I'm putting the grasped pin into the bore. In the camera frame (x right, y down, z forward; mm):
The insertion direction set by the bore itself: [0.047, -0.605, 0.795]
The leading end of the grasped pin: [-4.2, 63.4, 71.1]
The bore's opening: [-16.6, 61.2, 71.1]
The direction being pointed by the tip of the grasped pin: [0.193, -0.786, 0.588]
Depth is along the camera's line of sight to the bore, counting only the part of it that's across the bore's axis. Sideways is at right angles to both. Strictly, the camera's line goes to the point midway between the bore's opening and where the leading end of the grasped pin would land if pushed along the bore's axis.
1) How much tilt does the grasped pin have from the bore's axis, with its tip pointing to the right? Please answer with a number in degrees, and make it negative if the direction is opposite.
6.6

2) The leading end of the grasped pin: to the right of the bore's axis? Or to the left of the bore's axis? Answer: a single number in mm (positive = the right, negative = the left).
12.6

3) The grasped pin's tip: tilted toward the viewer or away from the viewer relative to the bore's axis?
toward
